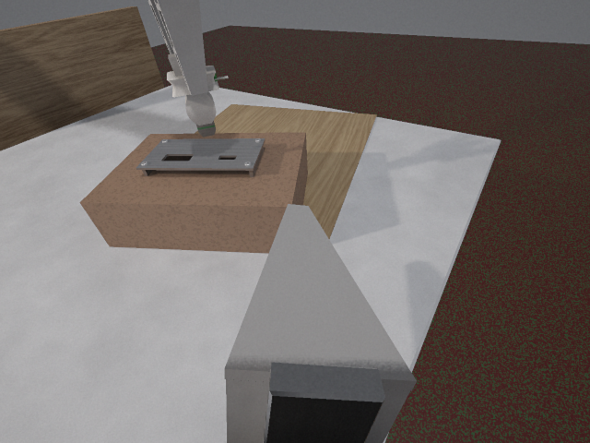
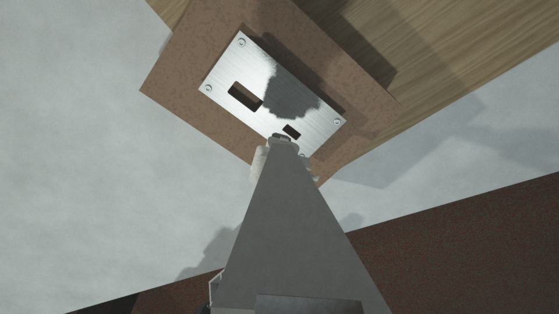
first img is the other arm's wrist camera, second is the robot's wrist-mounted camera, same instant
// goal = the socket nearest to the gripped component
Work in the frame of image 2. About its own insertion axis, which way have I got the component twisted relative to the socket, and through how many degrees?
Counterclockwise, through 22.9 degrees.

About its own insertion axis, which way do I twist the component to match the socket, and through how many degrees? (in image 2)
Clockwise, through 22.9 degrees.

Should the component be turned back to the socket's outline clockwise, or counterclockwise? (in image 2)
clockwise

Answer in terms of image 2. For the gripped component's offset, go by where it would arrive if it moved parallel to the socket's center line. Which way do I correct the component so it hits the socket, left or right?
right

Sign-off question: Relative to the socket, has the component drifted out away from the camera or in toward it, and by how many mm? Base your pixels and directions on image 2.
In toward the camera, 7.7 mm

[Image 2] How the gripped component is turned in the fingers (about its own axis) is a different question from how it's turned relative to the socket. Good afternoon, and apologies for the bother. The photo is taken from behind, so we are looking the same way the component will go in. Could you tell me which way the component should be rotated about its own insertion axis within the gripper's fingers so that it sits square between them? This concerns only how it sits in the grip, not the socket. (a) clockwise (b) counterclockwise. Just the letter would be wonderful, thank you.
b
